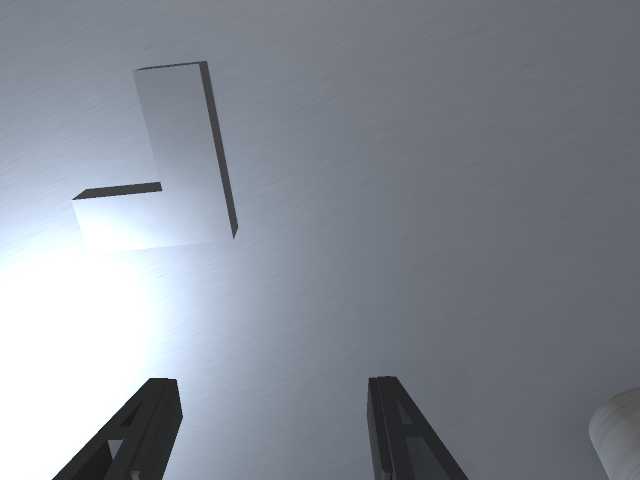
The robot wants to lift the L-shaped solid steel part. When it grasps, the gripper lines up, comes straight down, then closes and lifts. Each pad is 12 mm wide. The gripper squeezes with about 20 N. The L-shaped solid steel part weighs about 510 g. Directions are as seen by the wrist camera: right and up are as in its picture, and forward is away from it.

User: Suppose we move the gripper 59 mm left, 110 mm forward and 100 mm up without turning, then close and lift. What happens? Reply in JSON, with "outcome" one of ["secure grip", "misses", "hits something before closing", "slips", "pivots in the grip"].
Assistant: {"outcome": "pivots in the grip"}

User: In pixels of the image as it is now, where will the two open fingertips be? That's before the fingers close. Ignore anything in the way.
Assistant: (125, 106) and (218, 105)

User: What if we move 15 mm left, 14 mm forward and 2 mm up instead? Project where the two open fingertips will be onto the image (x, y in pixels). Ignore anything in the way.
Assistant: (141, 371) and (307, 370)

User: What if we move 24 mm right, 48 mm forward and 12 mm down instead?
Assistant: (294, 386) and (424, 385)
